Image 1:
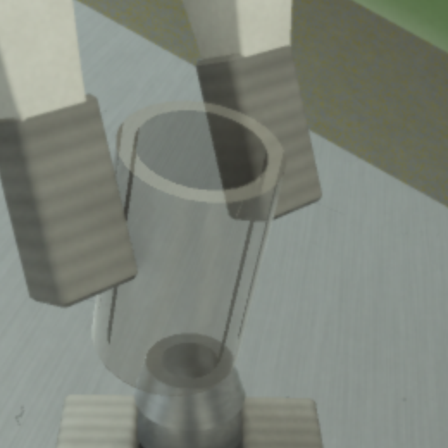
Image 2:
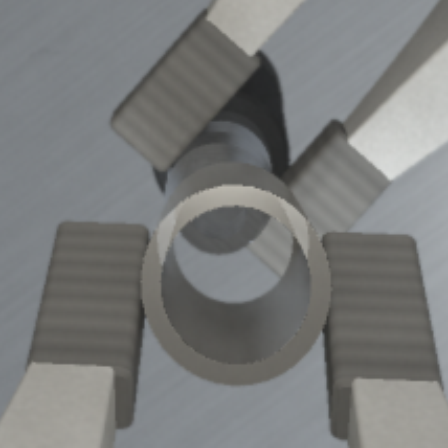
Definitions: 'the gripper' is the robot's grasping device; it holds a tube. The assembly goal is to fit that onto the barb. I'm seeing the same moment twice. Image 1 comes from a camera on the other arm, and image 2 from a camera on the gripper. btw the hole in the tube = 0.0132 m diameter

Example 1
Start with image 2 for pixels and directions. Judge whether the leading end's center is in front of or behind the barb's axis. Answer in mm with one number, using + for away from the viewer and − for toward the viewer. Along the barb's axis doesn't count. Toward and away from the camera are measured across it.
2.2

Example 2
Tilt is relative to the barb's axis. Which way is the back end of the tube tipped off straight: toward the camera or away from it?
The back end is tipped toward the camera.
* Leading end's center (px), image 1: (165,338)
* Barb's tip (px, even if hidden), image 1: (189,360)
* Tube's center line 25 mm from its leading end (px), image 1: (199,160)
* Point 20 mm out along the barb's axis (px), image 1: (190,203)
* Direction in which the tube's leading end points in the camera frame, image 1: [-0.13, 0.83, 0.55]
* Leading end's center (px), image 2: (232,239)
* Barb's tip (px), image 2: (218,211)
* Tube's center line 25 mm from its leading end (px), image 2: (235,280)
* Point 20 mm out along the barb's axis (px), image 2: (215,286)
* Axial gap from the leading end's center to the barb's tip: 2.4 mm
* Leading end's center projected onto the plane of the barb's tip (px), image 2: (232,231)
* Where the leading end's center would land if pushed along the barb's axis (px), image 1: (165,356)
